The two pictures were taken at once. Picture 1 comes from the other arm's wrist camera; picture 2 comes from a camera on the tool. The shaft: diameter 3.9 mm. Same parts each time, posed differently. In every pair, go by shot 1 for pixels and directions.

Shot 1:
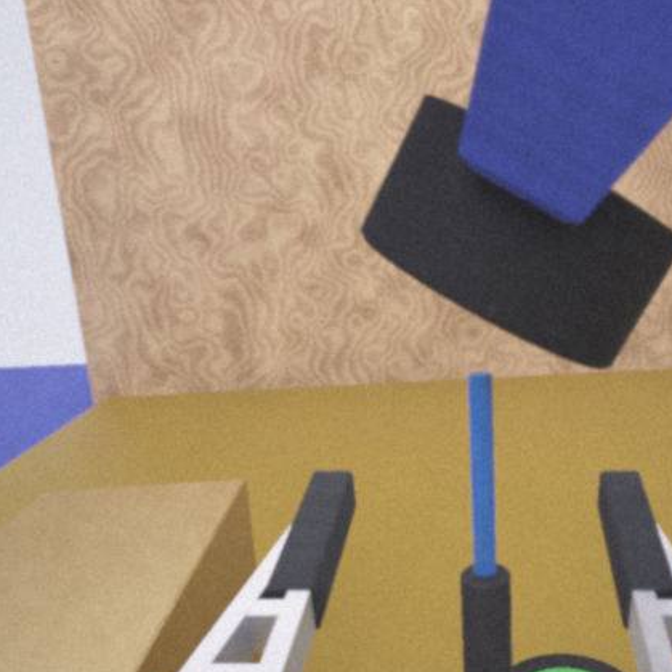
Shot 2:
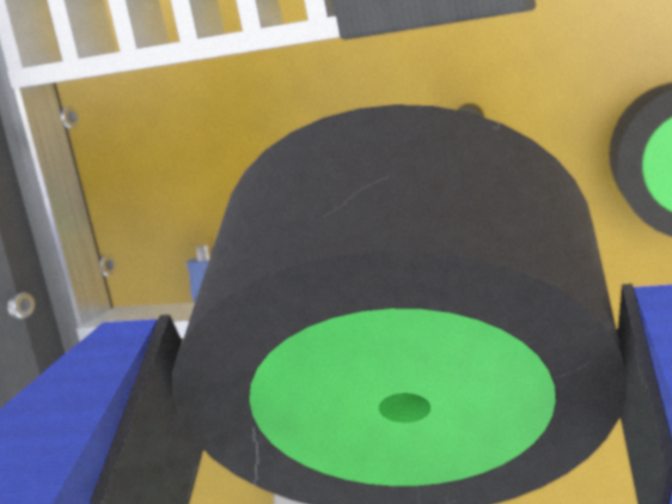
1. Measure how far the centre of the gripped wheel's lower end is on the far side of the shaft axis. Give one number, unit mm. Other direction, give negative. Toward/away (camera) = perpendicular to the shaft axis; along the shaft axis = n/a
2

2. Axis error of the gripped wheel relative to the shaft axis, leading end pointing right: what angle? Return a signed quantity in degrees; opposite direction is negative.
-30
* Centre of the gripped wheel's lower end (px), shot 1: (487, 299)
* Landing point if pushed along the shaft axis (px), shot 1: (488, 370)

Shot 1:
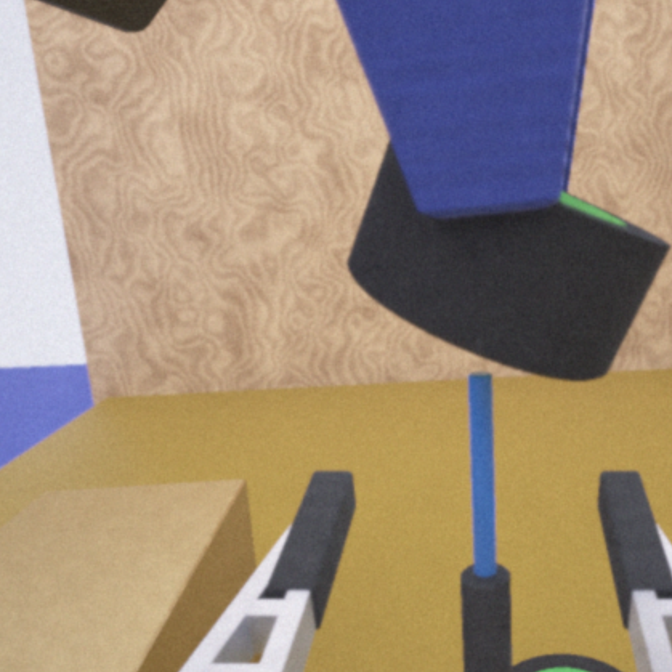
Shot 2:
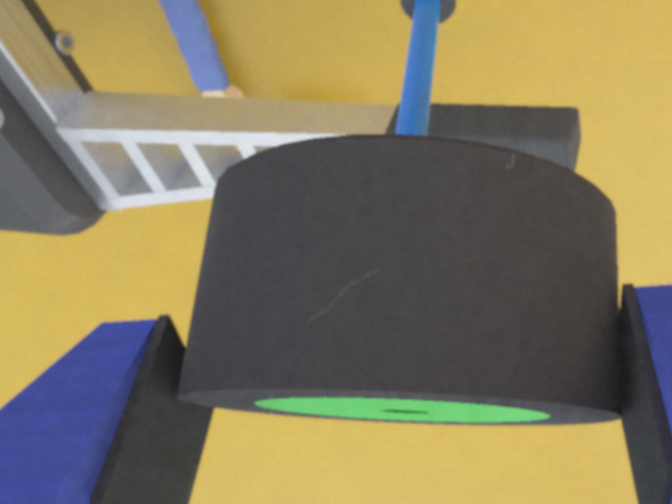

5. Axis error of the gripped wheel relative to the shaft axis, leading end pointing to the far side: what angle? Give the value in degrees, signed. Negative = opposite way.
6

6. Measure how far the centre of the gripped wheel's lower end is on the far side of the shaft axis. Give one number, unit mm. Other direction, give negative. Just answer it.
2

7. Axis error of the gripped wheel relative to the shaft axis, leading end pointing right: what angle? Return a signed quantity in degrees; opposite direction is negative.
-24
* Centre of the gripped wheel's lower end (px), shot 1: (479, 315)
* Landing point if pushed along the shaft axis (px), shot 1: (481, 370)

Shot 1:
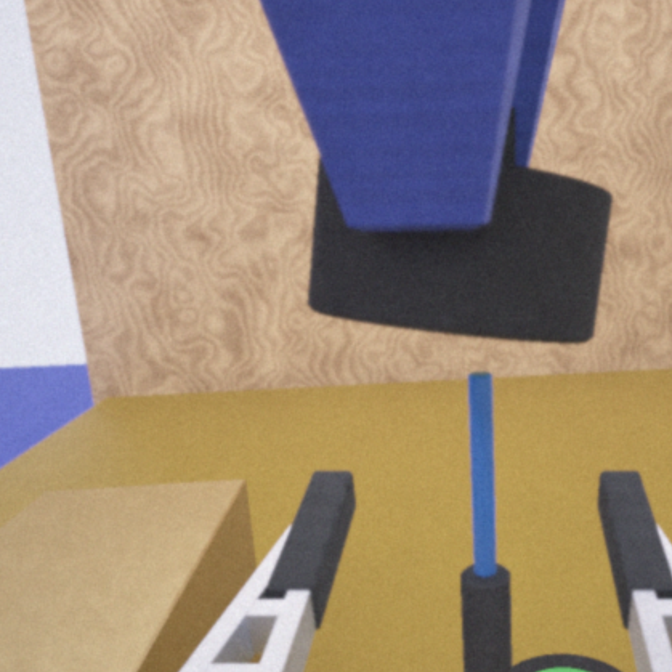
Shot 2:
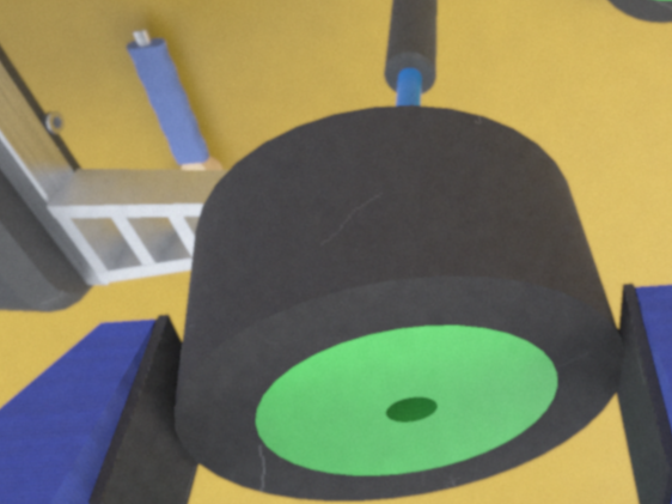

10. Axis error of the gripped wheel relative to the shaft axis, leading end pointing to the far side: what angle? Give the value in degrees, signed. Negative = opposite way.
-6

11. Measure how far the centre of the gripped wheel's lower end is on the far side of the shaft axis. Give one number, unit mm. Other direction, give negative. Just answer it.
0

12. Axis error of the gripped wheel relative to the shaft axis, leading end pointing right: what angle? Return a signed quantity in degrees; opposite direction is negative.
-8
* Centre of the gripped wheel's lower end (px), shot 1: (452, 324)
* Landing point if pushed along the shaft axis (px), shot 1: (453, 373)

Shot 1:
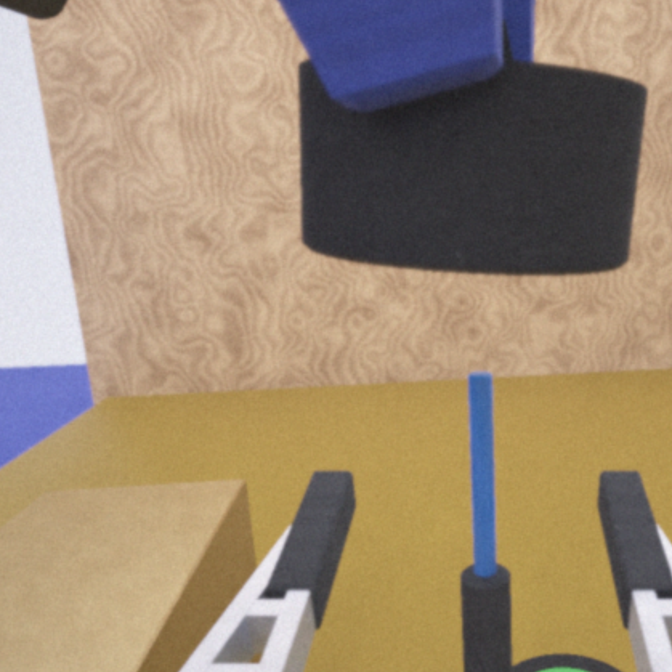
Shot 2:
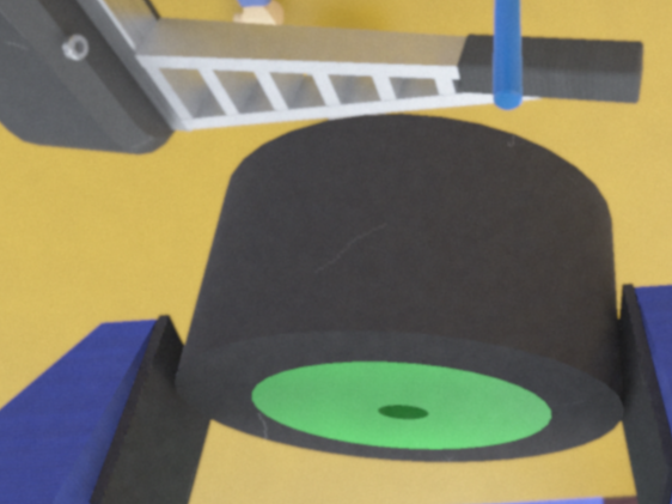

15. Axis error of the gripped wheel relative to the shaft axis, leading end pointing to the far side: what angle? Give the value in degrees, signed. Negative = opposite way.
2

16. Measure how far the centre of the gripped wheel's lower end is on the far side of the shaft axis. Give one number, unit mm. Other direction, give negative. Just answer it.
-10

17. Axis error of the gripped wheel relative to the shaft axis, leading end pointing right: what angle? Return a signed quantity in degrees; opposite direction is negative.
-5
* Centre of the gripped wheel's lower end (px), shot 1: (466, 252)
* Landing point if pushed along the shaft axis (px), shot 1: (470, 389)

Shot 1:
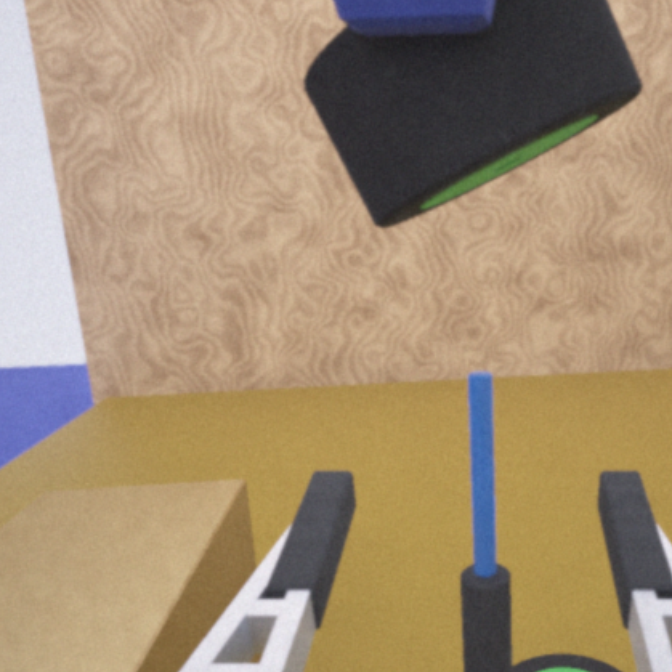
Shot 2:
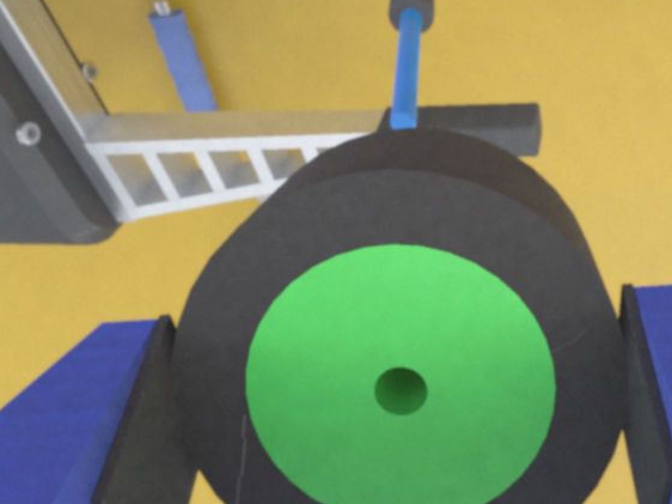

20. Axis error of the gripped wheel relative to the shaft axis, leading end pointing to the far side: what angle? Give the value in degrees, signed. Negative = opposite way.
-2

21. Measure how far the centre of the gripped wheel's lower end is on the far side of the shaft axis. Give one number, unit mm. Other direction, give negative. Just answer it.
2

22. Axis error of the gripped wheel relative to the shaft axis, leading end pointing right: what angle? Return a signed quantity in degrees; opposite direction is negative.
25
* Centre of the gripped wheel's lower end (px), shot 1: (507, 164)
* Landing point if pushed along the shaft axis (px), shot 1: (510, 369)
